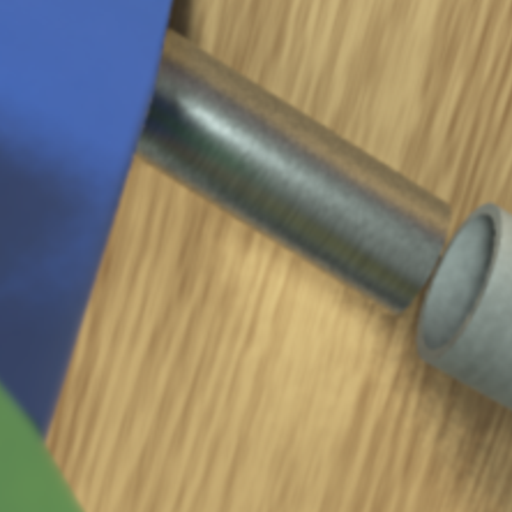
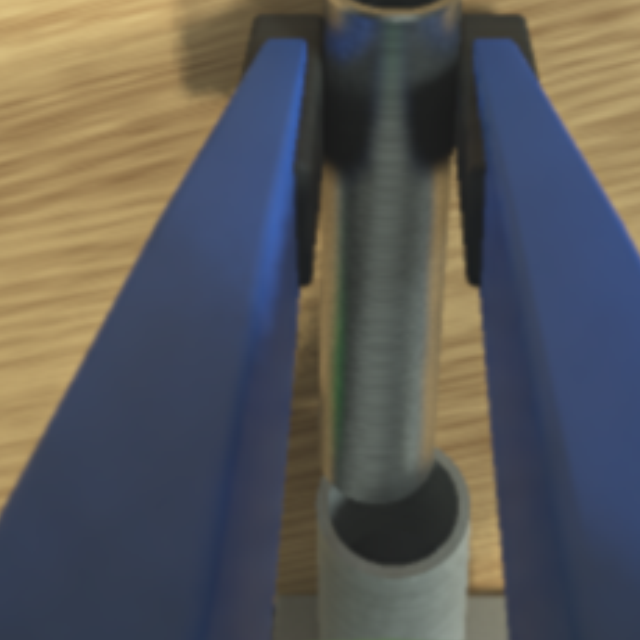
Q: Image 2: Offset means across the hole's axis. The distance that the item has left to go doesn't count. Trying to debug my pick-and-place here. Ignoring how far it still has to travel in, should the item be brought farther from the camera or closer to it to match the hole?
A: Closer

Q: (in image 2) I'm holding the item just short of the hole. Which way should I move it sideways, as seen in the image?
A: Right.

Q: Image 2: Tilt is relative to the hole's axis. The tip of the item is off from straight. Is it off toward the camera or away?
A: toward
